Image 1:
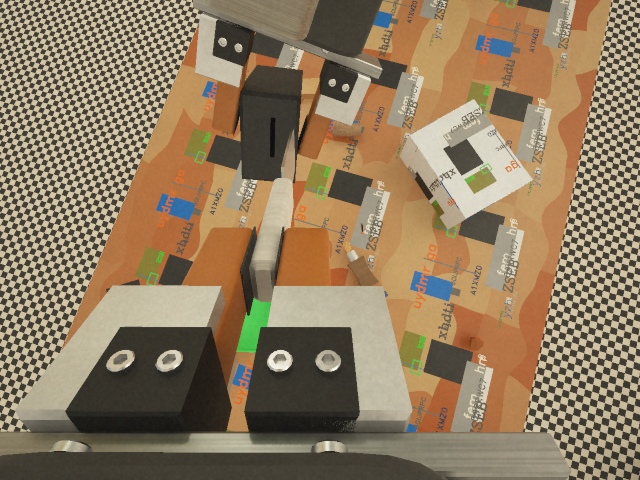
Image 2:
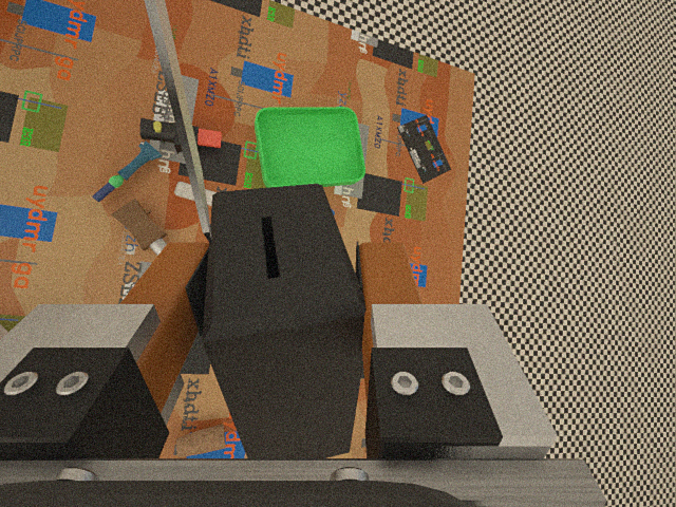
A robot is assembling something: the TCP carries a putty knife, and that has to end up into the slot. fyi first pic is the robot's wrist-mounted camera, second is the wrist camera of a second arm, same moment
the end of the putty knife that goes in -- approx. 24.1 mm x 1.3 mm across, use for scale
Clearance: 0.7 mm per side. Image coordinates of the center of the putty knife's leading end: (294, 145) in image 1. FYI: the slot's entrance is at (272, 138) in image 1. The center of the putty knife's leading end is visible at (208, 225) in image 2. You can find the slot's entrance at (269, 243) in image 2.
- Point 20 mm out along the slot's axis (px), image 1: (269, 150)
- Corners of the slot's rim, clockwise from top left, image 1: (270, 117), (275, 118), (274, 157), (269, 157)
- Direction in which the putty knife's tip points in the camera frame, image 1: [0.00, -0.55, 0.83]
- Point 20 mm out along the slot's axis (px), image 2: (261, 176)
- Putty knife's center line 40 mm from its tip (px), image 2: (165, 38)
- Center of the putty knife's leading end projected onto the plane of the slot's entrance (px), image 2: (215, 250)
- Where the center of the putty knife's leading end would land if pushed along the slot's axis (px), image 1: (294, 140)
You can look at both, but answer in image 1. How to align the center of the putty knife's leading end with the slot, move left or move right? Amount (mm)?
Left, 13.8 mm
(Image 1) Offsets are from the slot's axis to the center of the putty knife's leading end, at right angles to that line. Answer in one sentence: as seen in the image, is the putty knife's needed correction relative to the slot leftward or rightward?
Its needed correction is leftward.
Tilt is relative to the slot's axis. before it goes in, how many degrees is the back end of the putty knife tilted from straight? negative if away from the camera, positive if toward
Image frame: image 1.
+2.7°
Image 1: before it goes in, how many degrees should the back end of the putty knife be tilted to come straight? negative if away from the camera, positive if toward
-2.7°
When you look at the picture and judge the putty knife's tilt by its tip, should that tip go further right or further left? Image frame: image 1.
The tip should go further left.
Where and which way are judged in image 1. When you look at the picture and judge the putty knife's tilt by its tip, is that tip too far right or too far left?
The tip is too far right.
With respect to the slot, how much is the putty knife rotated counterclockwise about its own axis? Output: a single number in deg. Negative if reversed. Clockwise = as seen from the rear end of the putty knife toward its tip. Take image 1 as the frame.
+6.0
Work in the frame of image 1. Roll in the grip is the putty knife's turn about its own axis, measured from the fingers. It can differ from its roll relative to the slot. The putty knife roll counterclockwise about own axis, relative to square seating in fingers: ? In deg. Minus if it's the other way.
0.0
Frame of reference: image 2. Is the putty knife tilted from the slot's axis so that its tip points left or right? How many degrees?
Left, 1.7 deg
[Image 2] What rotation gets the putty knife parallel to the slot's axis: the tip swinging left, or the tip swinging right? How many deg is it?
Right, 1.7 deg
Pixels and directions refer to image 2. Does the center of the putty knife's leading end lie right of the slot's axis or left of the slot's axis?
Left
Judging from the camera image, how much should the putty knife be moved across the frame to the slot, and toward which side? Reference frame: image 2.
13.8 mm toward the right
